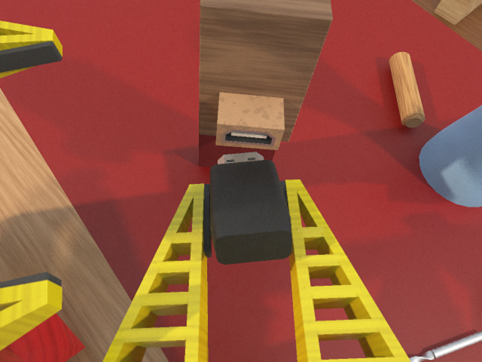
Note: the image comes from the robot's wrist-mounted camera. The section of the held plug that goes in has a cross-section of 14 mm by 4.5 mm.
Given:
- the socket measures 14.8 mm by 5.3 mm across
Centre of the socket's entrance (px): (248, 137)
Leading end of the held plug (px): (240, 159)
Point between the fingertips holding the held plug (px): (244, 186)
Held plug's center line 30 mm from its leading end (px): (250, 221)
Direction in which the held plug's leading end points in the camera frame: [-0.08, -0.55, 0.83]
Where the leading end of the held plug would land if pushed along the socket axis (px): (241, 139)

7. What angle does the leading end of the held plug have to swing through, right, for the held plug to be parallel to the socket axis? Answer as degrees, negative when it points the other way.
6

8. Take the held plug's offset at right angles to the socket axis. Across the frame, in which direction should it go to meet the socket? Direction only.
right

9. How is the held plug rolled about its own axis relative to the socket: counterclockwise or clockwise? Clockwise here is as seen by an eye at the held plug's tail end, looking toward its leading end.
Counterclockwise

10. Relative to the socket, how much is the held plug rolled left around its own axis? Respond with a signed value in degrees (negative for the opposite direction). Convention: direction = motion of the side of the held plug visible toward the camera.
9

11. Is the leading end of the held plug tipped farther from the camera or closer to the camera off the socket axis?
Farther

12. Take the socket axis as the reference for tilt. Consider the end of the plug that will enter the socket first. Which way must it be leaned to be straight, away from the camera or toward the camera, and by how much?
Toward the camera, 27°
